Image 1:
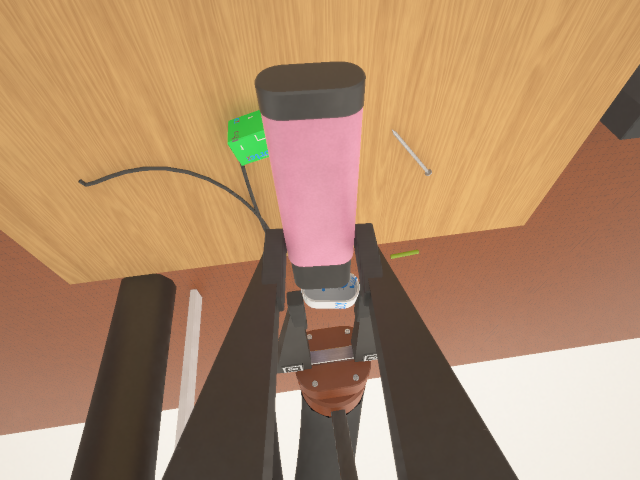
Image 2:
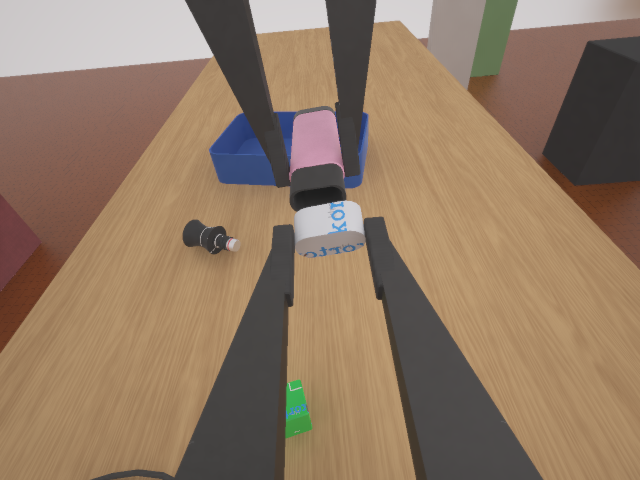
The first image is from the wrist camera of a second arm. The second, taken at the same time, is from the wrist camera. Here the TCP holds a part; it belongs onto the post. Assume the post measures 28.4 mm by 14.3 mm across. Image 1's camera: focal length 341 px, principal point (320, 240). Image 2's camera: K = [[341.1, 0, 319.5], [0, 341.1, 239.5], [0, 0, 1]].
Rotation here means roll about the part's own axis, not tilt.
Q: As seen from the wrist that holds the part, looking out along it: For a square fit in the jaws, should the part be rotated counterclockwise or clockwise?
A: Clockwise
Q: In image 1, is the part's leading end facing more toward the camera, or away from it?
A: Toward
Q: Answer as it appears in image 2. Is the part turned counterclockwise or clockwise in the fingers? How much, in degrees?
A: Counterclockwise, 8.6°
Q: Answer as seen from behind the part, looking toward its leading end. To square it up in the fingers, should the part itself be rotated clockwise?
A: Yes
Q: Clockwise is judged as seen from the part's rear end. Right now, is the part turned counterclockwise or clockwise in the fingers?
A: Counterclockwise
